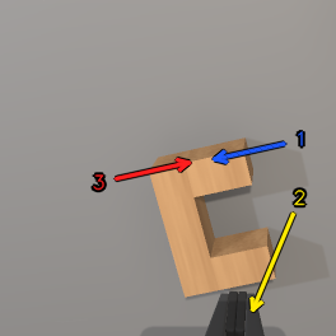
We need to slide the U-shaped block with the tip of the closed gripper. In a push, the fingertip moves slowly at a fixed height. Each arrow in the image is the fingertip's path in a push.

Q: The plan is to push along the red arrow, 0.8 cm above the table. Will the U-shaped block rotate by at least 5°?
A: Yes.
